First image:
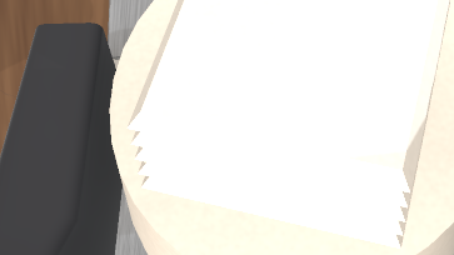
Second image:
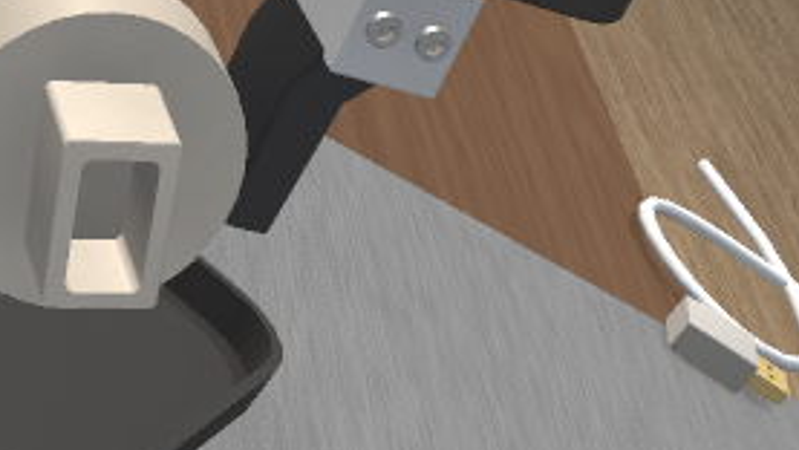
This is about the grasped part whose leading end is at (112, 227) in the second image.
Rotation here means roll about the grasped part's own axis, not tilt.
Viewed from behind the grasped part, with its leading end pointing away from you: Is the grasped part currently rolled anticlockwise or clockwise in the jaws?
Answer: clockwise
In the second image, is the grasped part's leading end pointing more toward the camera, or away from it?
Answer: toward
